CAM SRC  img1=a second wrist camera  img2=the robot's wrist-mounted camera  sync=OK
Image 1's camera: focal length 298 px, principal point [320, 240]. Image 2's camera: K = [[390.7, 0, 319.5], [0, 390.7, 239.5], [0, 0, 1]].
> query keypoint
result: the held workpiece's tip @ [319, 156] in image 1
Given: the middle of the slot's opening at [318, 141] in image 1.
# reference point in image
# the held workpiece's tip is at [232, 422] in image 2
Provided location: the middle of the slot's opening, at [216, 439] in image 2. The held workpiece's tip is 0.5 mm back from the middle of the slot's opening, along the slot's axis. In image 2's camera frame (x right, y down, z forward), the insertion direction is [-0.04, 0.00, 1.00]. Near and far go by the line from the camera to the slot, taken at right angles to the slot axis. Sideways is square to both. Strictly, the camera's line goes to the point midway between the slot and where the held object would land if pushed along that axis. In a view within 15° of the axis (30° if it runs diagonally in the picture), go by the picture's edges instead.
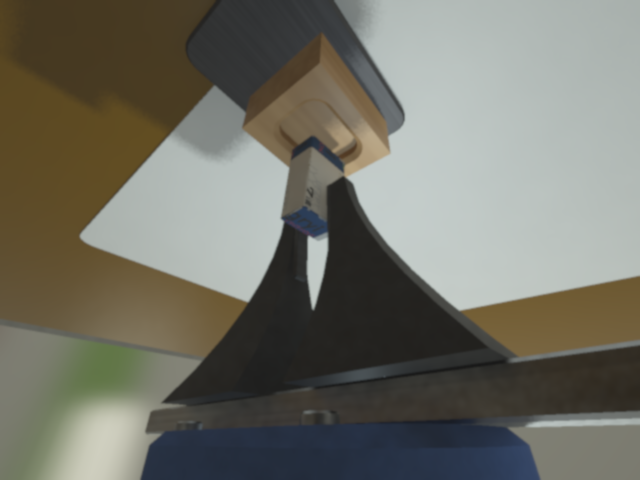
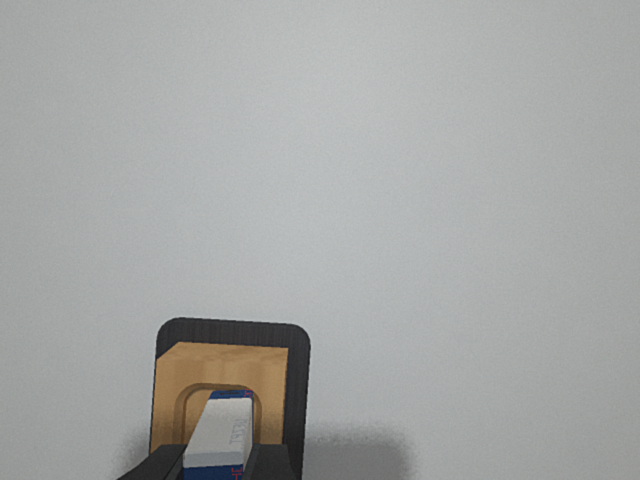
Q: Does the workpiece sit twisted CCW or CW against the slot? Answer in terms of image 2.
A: It sits twisted 4° CCW.

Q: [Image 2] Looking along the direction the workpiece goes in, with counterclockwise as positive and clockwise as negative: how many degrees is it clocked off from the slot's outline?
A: 4°

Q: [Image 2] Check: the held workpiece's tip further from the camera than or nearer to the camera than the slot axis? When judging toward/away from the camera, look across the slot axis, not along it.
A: Nearer

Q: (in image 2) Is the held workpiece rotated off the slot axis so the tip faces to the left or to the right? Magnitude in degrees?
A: 3° left
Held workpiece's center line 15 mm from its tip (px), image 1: [315, 193]
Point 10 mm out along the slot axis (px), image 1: [317, 164]
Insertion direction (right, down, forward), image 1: [0.03, -0.84, 0.53]
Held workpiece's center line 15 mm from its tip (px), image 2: [223, 458]
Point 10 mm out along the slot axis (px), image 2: [205, 463]
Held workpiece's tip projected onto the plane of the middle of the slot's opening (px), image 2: [232, 421]
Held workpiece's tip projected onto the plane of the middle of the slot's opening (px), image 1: [319, 155]
